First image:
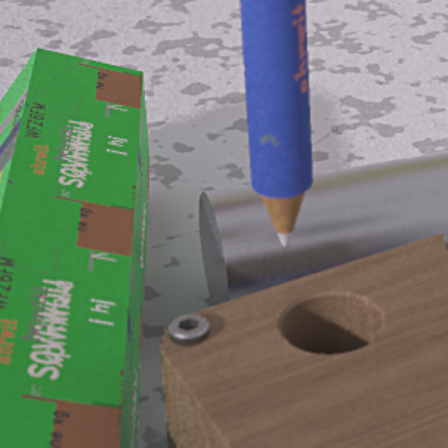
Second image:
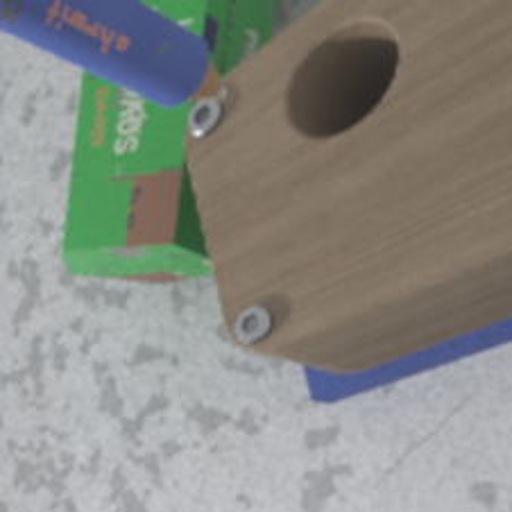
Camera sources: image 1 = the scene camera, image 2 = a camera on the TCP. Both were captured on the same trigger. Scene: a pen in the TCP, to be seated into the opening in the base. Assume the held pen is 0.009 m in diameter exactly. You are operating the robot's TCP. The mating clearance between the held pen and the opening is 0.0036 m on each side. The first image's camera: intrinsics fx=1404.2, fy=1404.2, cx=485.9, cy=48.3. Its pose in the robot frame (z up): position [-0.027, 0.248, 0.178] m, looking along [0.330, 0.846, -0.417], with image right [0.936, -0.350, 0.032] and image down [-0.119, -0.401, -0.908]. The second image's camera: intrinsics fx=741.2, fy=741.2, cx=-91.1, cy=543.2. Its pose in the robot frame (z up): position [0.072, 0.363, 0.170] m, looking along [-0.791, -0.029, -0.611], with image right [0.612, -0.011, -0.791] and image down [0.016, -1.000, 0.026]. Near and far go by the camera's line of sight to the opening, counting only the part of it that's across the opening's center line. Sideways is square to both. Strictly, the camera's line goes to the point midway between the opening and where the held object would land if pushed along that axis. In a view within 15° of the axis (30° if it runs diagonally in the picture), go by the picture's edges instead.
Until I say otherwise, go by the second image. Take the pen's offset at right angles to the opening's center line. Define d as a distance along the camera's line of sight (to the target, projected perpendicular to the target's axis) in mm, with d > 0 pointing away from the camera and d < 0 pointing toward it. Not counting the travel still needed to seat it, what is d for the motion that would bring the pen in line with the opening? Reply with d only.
-1.4
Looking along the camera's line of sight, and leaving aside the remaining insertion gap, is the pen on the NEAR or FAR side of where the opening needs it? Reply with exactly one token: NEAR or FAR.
FAR
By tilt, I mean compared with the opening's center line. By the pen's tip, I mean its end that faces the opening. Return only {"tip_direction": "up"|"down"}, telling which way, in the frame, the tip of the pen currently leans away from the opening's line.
{"tip_direction": "up"}
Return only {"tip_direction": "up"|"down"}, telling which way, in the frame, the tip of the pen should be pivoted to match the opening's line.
{"tip_direction": "down"}
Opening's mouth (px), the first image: (331, 321)
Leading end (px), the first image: (285, 244)
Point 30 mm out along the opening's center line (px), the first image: (329, 159)
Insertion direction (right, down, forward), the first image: [-0.03, 0.91, 0.42]
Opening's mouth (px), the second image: (339, 79)
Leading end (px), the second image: (224, 94)
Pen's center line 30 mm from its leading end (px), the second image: (93, 26)
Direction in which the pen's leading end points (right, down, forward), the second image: [0.81, -0.07, 0.59]
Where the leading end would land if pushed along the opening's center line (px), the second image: (286, 134)
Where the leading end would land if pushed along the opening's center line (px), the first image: (288, 349)
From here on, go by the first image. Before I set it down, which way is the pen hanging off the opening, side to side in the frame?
Left
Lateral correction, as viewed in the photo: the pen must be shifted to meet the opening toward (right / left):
Right
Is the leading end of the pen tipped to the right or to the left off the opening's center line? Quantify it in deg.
Right, 1 degree
